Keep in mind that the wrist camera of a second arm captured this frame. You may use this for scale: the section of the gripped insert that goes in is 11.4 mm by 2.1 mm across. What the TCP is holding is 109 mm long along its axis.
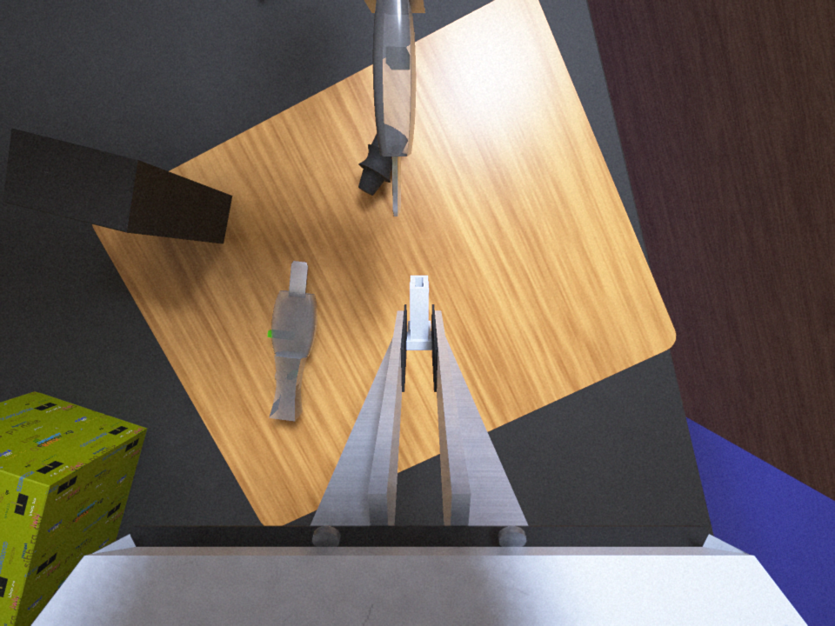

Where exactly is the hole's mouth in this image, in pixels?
(419, 281)
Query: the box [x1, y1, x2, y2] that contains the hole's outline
[415, 276, 423, 287]
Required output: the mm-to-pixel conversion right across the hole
2.4
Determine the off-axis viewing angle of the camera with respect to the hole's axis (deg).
71°
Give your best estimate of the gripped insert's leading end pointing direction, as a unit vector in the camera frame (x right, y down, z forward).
[-0.02, 0.91, 0.42]
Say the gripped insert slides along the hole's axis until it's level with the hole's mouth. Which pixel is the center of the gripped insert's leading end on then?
(398, 281)
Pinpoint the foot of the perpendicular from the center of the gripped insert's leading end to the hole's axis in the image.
(419, 214)
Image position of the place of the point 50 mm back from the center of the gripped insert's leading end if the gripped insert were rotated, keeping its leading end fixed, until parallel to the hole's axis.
(393, 61)
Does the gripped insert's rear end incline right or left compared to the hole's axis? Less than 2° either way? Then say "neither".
neither
